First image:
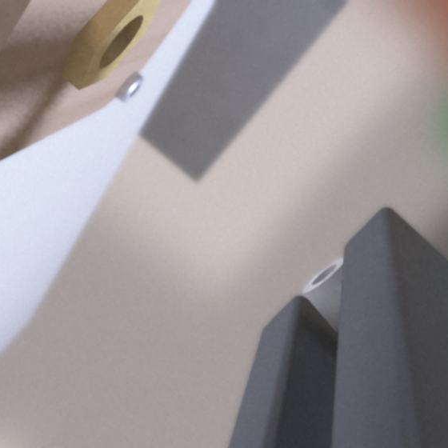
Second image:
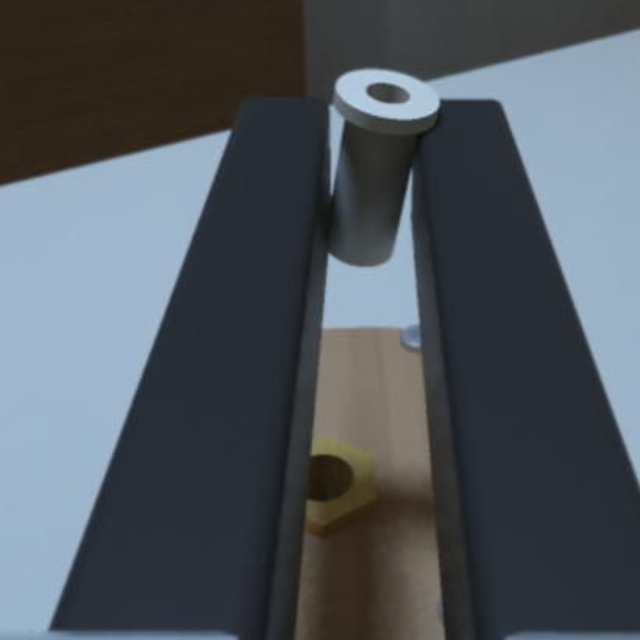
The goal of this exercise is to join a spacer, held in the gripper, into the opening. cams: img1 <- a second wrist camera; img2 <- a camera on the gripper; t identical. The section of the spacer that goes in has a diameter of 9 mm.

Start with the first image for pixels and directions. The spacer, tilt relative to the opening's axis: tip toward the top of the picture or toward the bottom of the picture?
up
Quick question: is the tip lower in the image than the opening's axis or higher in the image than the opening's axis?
lower
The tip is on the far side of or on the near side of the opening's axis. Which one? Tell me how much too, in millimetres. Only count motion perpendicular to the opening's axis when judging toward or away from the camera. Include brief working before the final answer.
The first image: tip at [323, 274], opening at [121, 42]
The second image: tip at [359, 245], opening at [322, 477]
Let g be the gap along the axis, d the offset away from the first image's camera, and s the offset downward in the first image
s ≈ 6.8 mm
In the first image it looks 43.3 mm out along the axis: 0.98 g + 0.2 d - 0.01 s = 43.3
In the second image it looks 27.9 mm out along the axis: 0.7 g + 0.66 d - 0.26 s = 27.9
Solving: g = 44.8 mm, d = -2.5 mm
Final answer: near side, 2.5 mm
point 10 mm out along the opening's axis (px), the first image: [177, 91]
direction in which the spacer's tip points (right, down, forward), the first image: [-0.61, -0.75, -0.26]
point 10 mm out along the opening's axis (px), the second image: [321, 428]
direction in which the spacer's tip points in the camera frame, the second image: [-0.16, 0.84, 0.52]
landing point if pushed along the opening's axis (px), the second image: [359, 498]
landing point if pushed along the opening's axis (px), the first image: [88, 76]
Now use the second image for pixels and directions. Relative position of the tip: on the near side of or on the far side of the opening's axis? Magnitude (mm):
near side, 4.4 mm
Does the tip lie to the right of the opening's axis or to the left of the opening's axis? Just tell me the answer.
right
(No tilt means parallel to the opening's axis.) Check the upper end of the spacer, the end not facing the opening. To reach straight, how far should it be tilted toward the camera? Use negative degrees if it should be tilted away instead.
-6°
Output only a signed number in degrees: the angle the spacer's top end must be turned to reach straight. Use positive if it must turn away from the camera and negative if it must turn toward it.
6
